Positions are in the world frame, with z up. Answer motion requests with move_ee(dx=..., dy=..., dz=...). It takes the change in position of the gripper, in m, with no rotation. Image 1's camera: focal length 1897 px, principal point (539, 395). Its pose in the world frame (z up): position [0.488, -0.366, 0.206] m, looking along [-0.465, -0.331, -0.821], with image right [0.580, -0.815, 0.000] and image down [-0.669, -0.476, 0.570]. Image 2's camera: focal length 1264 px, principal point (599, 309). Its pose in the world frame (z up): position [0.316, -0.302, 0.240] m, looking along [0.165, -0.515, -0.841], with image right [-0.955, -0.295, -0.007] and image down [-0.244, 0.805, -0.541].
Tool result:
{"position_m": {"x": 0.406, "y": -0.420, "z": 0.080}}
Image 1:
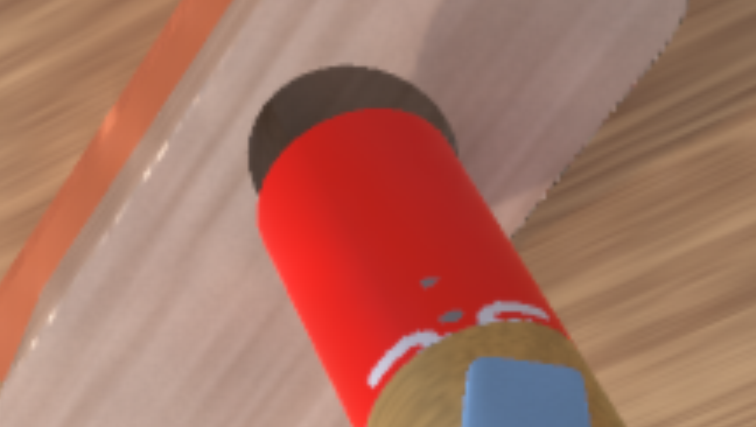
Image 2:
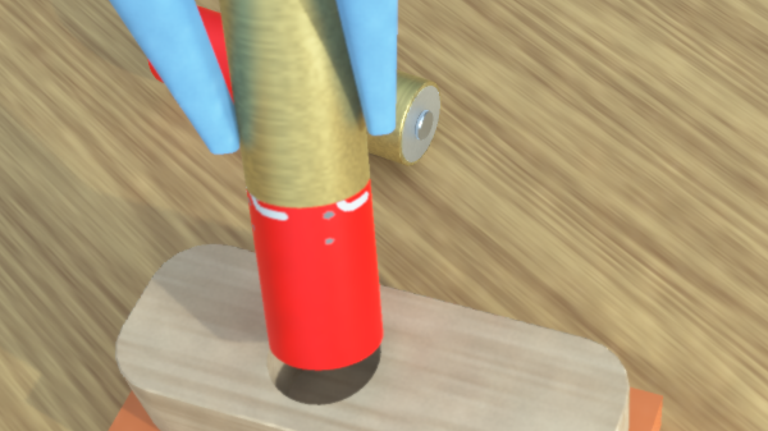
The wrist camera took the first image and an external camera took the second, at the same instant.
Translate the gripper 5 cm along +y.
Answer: move_ee(dx=0.000, dy=0.050, dz=0.000)
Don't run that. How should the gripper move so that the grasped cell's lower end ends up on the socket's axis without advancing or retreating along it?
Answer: move_ee(dx=0.001, dy=0.001, dz=0.000)
